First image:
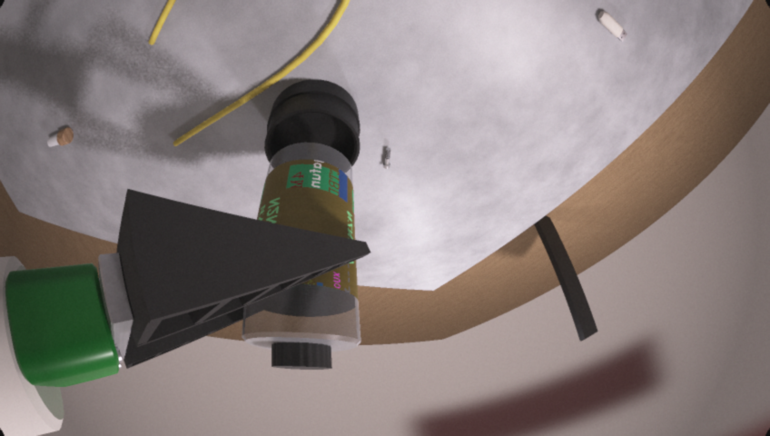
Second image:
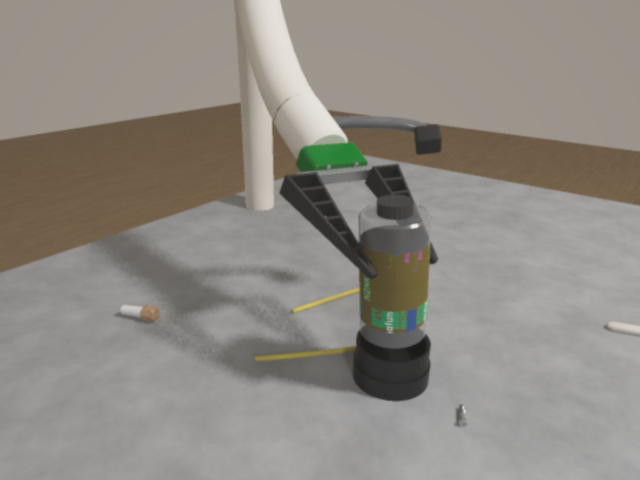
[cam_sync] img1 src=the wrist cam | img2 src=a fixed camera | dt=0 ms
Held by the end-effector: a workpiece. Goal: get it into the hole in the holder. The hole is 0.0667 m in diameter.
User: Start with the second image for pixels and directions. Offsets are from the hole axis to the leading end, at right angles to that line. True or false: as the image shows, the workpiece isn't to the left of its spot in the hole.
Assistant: False
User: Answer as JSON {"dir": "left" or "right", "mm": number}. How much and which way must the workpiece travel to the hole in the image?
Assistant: {"dir": "right", "mm": 1.5}
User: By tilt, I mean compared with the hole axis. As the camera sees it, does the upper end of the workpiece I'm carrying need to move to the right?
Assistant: Yes
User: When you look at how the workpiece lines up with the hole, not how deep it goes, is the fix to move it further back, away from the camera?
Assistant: Yes
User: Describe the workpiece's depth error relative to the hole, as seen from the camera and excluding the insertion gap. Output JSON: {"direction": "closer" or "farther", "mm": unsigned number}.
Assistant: {"direction": "closer", "mm": 8.4}
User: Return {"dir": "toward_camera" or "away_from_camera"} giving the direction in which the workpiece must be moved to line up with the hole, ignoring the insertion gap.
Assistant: {"dir": "away_from_camera"}
